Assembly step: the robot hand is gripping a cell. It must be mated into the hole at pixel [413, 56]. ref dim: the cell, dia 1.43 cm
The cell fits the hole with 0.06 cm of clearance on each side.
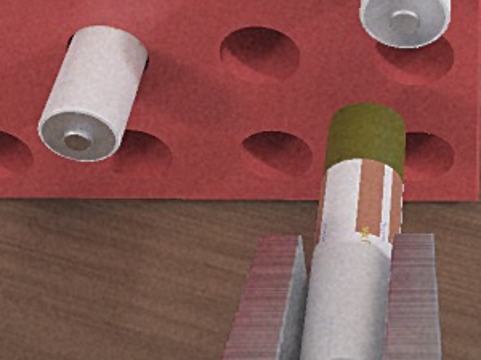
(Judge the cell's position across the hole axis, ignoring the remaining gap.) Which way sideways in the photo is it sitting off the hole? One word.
left
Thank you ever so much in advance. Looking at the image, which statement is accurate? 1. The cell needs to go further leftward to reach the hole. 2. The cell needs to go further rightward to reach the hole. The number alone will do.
2
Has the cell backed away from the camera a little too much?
Yes
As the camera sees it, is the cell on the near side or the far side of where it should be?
the far side
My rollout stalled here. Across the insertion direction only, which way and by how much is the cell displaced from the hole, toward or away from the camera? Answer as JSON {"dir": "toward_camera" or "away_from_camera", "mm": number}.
{"dir": "away_from_camera", "mm": 8}
